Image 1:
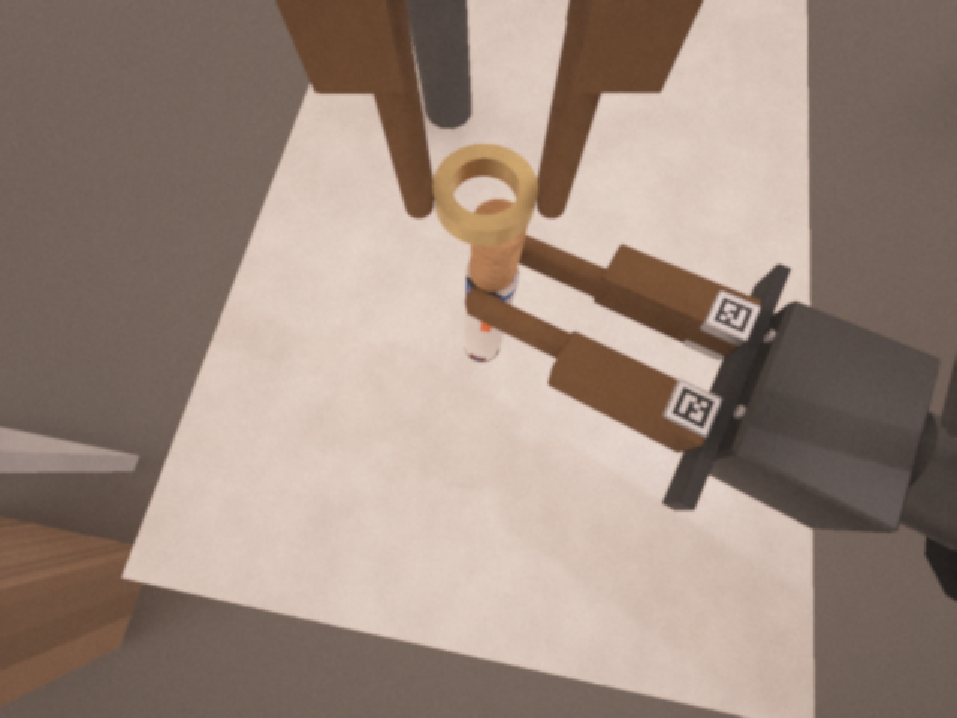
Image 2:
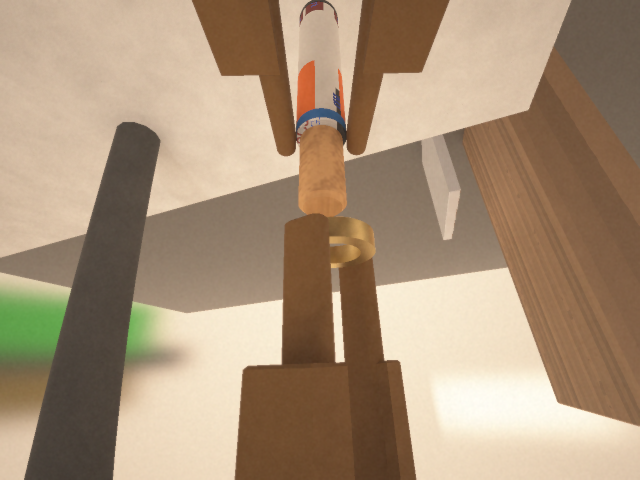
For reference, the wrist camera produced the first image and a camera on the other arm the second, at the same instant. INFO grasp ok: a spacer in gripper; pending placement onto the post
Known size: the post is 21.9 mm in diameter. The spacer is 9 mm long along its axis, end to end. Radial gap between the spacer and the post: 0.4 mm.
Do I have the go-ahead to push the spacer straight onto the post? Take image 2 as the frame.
Not yet. Move the spacer 5 mm left and 5 mm towards the camera. Then slide it straight on.
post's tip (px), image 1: (500, 219)
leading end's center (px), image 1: (484, 203)
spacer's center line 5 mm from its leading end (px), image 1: (485, 193)
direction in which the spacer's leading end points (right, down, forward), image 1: [-0.03, 0.29, 0.96]
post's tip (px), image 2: (322, 208)
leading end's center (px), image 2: (333, 235)
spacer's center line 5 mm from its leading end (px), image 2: (334, 246)
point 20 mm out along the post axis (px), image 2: (323, 248)
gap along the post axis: 12 mm
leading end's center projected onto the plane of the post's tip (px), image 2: (332, 213)
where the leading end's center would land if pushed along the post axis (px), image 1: (482, 223)
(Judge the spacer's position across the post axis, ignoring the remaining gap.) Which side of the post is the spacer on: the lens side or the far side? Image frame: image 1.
the lens side
